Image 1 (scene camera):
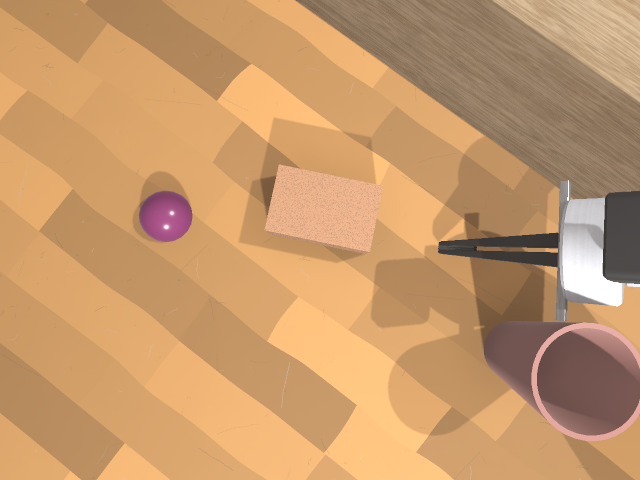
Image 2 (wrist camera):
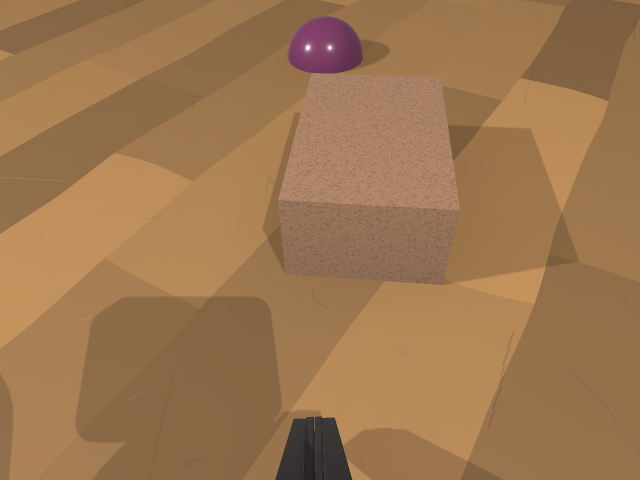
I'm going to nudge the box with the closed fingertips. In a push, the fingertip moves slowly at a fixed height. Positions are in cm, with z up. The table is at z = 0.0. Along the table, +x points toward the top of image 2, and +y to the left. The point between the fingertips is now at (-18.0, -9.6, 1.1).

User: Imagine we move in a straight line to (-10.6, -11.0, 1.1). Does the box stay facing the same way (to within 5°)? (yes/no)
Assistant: yes

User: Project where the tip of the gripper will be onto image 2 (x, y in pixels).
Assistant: (356, 236)

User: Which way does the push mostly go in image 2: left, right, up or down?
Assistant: up

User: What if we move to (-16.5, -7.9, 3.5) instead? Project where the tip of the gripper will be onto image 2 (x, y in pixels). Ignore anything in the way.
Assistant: (248, 327)

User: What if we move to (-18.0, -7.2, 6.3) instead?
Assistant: (186, 307)
